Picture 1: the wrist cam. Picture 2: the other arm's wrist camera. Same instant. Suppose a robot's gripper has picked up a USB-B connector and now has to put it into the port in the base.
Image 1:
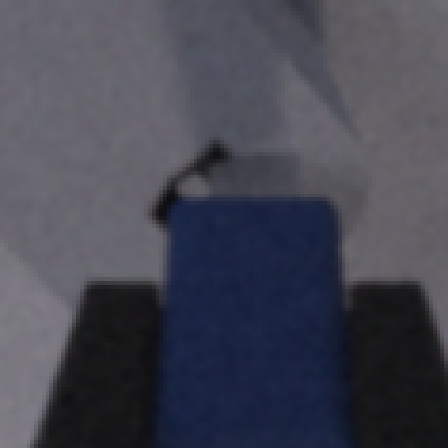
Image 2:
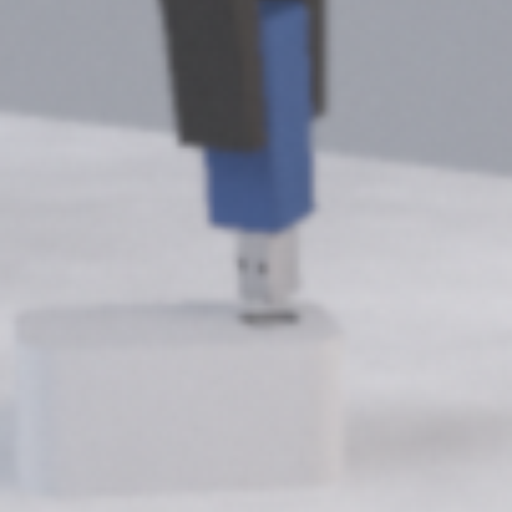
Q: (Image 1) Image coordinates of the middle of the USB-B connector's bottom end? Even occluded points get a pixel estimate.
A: (254, 197)
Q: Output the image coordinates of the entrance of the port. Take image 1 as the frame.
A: (210, 209)
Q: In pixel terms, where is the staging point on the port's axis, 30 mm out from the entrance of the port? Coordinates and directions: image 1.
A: (262, 398)
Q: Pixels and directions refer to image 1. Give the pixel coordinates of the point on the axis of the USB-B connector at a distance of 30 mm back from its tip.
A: (254, 394)
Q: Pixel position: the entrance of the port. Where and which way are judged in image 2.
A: (269, 319)
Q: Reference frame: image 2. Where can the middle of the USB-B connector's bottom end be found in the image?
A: (266, 294)
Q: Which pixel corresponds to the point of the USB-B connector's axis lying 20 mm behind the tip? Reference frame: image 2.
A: (259, 169)
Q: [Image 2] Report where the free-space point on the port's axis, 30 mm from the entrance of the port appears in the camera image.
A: (270, 122)
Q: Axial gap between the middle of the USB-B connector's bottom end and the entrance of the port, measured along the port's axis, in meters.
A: 0.003 m
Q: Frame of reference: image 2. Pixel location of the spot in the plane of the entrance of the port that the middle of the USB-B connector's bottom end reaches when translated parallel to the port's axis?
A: (266, 313)
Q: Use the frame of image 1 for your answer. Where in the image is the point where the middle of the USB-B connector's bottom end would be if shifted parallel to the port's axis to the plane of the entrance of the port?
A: (249, 181)
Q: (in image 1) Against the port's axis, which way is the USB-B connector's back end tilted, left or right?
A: Left
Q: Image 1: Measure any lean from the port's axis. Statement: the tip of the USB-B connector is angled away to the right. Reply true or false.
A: true
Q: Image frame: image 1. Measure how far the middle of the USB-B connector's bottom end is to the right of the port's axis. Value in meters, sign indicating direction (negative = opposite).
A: +0.004
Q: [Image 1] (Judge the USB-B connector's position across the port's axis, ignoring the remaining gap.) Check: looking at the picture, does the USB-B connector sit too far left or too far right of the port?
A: Too far right
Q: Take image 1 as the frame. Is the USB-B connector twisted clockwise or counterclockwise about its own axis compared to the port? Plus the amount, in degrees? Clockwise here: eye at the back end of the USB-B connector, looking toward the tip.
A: Clockwise, 38°
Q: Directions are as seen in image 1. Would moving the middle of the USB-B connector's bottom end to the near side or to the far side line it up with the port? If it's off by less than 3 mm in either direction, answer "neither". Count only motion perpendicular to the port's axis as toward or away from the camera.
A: neither
